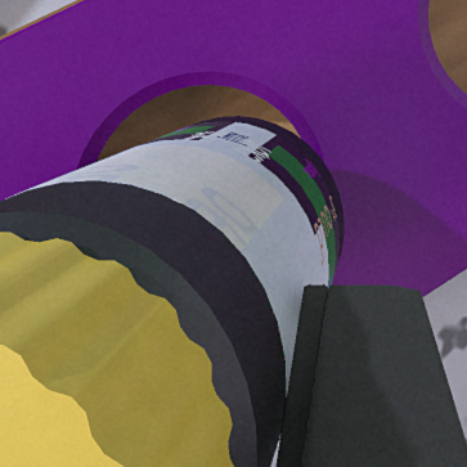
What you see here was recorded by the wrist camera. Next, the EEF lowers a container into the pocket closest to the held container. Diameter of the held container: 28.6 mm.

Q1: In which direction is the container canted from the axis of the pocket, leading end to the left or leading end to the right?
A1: Right
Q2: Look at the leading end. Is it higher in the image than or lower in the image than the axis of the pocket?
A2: Lower
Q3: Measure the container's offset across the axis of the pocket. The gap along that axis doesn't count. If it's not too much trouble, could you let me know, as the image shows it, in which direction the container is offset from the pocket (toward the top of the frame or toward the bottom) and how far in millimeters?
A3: Toward the bottom of the frame, 1.8 mm
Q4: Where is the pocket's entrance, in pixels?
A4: (204, 195)
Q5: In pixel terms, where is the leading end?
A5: (236, 224)
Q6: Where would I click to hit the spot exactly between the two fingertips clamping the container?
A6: (132, 297)
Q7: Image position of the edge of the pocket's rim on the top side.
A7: (206, 85)
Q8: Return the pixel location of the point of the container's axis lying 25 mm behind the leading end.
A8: (178, 285)
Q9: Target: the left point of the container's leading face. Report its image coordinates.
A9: (142, 224)
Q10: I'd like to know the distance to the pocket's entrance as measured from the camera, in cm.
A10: 12.0 cm
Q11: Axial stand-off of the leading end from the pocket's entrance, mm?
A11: Can't tell exactly from nearly end-on: roughly 5 to 18 mm. A side view would help.
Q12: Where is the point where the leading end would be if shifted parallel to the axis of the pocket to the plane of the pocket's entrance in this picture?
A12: (235, 207)
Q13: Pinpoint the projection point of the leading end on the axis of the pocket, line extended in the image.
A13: (202, 212)
